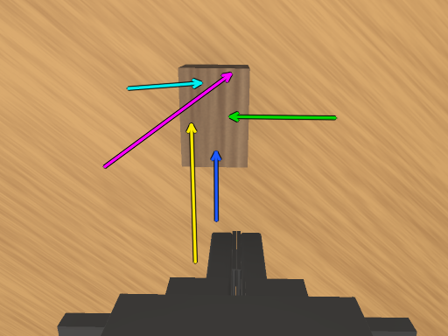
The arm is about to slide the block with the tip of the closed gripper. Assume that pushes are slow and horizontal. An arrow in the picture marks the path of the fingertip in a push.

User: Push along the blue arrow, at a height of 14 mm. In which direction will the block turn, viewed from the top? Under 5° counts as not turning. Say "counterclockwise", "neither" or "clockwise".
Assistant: neither
